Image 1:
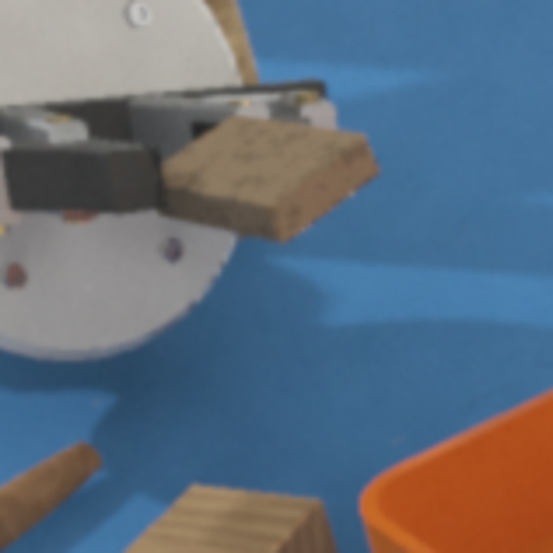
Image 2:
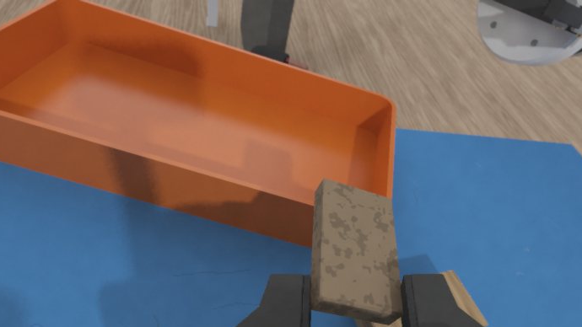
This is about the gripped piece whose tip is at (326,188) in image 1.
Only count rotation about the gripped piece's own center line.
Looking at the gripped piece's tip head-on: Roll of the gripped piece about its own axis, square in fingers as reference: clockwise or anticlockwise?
Anticlockwise
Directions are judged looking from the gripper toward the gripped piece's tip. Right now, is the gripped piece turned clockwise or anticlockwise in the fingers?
Clockwise
